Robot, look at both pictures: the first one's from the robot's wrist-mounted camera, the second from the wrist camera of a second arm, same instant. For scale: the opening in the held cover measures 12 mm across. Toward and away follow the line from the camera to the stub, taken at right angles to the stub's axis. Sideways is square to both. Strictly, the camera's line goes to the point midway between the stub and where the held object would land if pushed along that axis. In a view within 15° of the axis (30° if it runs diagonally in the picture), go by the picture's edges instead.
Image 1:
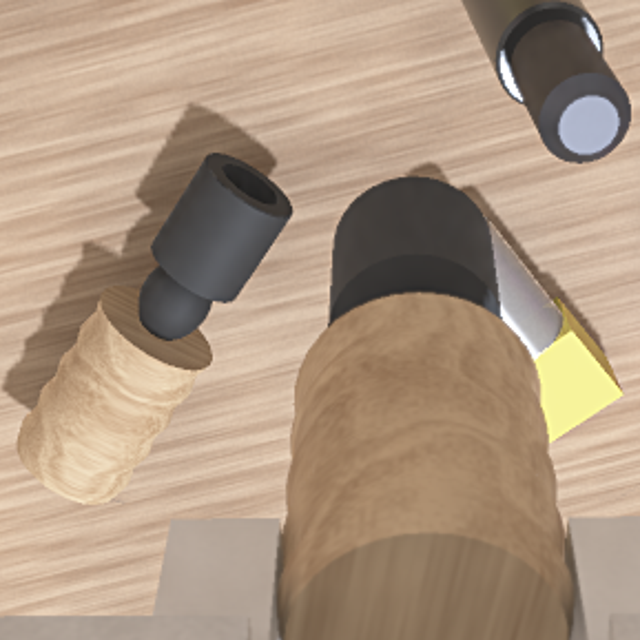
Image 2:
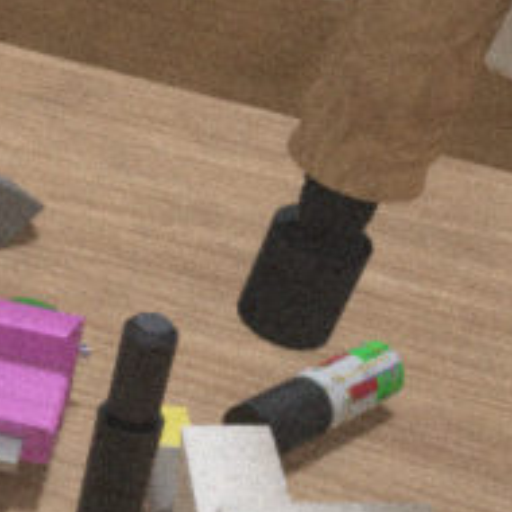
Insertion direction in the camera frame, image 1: [-0.10, -0.59, 0.80]

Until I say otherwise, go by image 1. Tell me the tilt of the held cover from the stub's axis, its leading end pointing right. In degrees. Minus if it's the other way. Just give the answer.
6
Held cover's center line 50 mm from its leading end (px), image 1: [420, 488]
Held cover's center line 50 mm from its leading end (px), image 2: [390, 86]
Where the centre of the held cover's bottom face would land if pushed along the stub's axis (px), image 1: [408, 237]
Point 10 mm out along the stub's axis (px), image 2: [163, 278]
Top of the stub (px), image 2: [153, 322]
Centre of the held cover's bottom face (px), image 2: [283, 320]
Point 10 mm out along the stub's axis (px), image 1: [608, 159]
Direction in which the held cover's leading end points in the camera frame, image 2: [-0.21, 0.73, 0.66]

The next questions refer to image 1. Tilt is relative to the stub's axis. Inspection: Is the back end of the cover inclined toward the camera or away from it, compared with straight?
The back end is inclined 3° toward the camera.
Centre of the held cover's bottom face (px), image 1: [412, 250]
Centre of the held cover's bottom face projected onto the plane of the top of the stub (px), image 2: [278, 335]
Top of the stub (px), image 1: [588, 125]

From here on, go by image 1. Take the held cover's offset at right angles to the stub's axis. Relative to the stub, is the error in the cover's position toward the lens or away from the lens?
Away from the lens

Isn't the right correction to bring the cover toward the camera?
Yes
